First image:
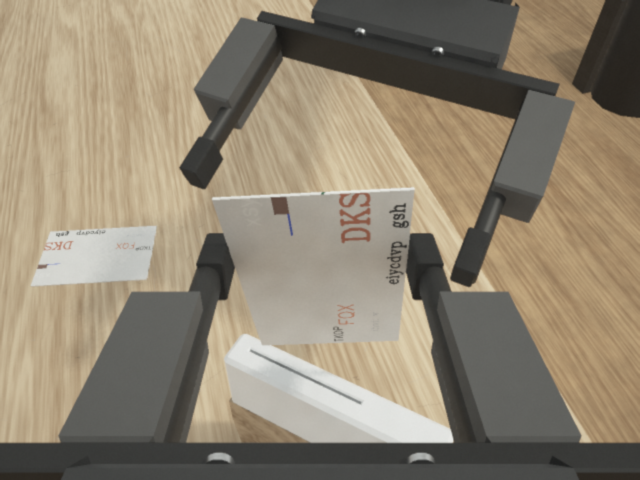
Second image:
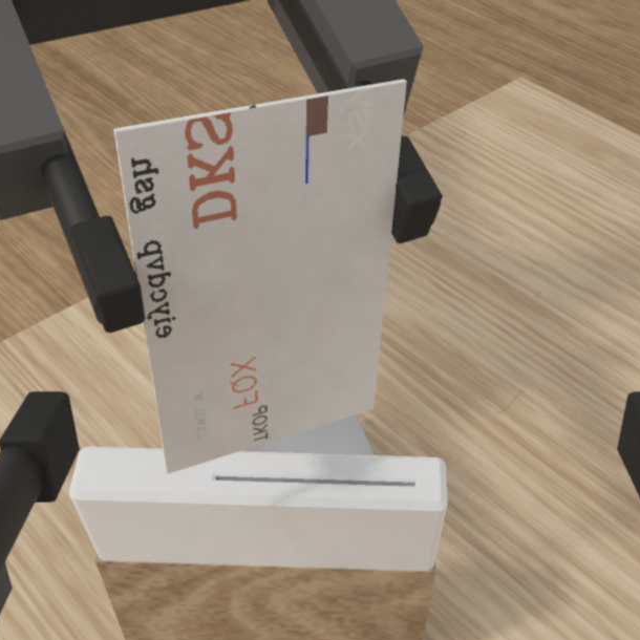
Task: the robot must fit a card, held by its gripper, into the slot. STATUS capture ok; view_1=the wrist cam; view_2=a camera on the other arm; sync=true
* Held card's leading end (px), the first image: [329, 342]
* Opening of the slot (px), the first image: [303, 374]
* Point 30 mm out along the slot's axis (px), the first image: [303, 334]
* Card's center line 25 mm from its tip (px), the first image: [325, 310]
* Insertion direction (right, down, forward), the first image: [-0.02, 0.70, 0.71]
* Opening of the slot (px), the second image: [315, 479]
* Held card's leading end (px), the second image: [274, 439]
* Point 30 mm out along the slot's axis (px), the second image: [313, 414]
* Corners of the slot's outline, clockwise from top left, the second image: [218, 474], [412, 480], [412, 485], [218, 478]
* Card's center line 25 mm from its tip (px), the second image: [273, 363]
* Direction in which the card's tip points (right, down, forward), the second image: [-0.05, 0.71, 0.71]
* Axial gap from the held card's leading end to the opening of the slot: 25.5 mm
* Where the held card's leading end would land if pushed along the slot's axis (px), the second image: [279, 493]
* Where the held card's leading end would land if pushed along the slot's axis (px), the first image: [327, 375]
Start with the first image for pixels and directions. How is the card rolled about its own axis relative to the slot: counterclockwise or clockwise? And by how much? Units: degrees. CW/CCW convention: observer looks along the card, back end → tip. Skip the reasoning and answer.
27° counterclockwise
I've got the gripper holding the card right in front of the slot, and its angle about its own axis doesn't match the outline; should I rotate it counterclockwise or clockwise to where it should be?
Rotate it 27° clockwise.
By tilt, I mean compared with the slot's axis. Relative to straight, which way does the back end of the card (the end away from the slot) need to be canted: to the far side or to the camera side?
Far side
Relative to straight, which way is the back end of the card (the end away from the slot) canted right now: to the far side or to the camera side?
Camera side
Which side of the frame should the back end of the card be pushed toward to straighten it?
Right
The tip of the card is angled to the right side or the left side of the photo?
It is angled to the right side.
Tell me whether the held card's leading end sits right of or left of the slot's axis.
Right
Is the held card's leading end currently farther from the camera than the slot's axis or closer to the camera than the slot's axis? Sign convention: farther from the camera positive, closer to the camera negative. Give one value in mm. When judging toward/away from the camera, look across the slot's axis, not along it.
-0.1
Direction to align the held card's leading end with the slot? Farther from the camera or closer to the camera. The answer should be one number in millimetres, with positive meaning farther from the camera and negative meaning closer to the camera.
+0.1
